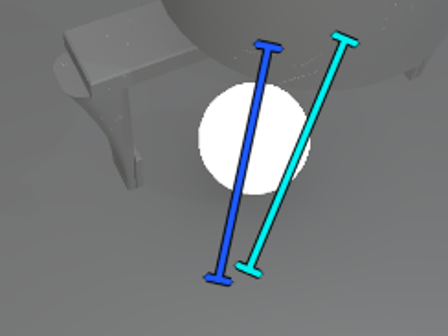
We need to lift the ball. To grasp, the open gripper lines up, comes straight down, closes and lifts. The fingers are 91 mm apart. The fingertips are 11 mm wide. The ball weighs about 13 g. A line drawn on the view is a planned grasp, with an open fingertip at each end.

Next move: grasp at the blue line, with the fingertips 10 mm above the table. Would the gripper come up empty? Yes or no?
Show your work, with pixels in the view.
Open fingertips: (218, 279) and (268, 46)
Way in: clear.
The fingers overlap it by 25 mm from their tips.
Width at the pads: 34 mm
Once gripped, the pads press on it head-on.
Weight: about 13 g
Center of mass: (254, 138), 2 mm horizontally from the middle of where it's gripped
The pads can hold that.
Answer: No
